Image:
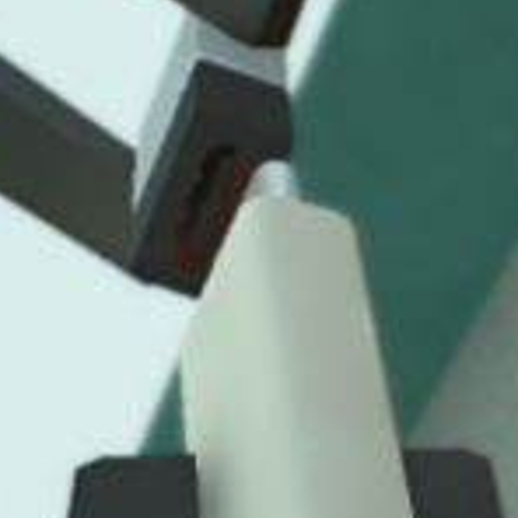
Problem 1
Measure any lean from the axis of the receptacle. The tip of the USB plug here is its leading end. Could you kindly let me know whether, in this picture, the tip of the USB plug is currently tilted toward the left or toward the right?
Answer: The tip is tilted toward the left.

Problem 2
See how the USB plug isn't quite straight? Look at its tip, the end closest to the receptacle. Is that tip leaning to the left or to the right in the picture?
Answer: Left

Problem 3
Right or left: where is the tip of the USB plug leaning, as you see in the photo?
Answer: left

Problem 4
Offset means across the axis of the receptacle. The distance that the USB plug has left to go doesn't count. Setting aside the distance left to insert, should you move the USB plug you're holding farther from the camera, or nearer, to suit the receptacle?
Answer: Farther

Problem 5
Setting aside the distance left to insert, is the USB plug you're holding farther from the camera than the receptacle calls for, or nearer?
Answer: Nearer

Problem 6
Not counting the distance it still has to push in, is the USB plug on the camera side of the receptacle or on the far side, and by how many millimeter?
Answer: On the camera side, 2.7 mm.

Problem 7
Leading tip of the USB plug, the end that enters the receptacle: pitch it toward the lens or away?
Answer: Away

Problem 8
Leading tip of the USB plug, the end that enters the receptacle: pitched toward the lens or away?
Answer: Toward the lens

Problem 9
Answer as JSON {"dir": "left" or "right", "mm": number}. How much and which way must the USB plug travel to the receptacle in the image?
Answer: {"dir": "left", "mm": 2.6}

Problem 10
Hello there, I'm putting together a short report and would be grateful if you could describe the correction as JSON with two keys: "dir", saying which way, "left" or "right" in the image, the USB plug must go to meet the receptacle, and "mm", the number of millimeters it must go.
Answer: {"dir": "left", "mm": 2.6}
